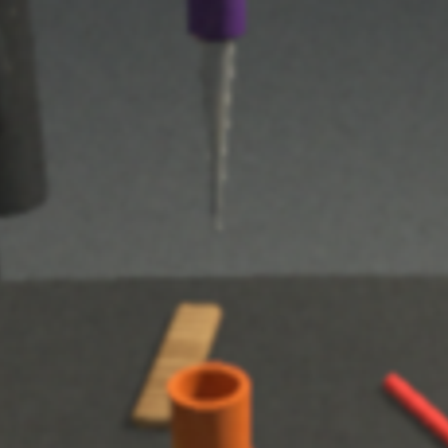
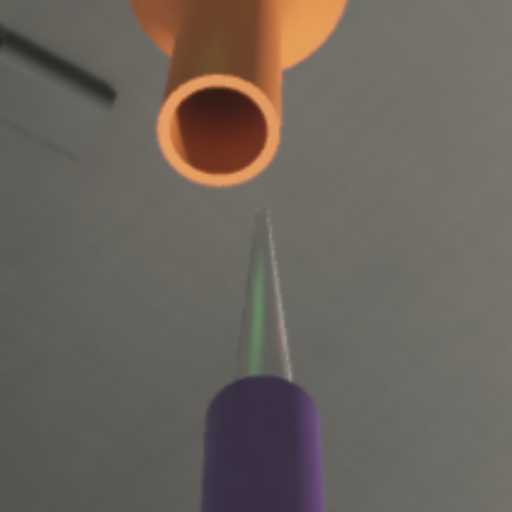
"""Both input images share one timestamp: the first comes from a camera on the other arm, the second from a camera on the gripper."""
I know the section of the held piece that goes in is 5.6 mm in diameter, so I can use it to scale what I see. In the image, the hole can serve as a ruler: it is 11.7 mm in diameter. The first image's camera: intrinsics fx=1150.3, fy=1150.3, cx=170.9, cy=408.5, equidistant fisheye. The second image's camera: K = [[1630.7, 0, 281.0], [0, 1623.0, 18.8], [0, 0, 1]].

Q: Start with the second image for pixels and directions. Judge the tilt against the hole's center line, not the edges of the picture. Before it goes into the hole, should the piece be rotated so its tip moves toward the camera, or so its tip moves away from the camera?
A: It should be rotated so its tip moves away from the camera.

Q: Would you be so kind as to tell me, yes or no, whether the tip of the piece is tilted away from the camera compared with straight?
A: No

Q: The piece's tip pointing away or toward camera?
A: toward

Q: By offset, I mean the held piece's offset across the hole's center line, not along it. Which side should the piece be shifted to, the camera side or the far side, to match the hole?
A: The far side, 4 mm.

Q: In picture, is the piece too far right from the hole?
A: Yes
